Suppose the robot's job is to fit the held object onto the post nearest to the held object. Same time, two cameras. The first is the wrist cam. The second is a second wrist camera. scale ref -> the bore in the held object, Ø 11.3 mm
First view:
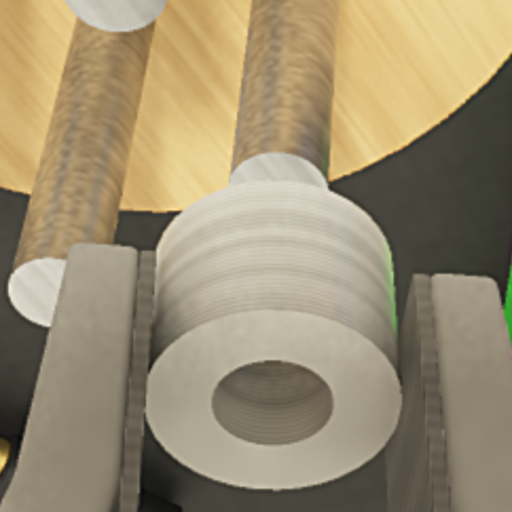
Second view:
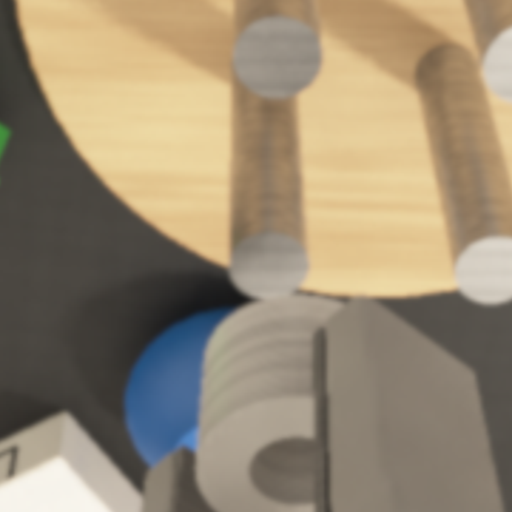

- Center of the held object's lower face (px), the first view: (273, 271)
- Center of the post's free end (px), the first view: (277, 192)
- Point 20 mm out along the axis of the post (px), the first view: (266, 317)
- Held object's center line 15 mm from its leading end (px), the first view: (272, 378)
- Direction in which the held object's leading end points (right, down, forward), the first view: [0.01, -0.67, 0.75]
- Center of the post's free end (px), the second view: (269, 266)
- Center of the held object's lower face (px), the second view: (298, 367)
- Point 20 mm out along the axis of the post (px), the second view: (272, 359)
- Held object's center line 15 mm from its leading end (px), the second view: (297, 451)
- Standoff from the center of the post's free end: 18 mm
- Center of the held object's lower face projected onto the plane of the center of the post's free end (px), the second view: (293, 283)
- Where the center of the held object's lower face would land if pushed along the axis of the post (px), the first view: (283, 160)
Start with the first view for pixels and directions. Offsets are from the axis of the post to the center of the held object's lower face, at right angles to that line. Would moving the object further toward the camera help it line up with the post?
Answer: No
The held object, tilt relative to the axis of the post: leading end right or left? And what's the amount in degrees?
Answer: Left, 3°
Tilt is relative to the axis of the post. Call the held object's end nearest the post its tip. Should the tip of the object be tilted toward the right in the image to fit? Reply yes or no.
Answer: yes
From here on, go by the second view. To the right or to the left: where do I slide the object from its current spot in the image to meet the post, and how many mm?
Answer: To the left, 3 mm
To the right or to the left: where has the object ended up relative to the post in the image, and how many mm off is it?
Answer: To the right, 3 mm
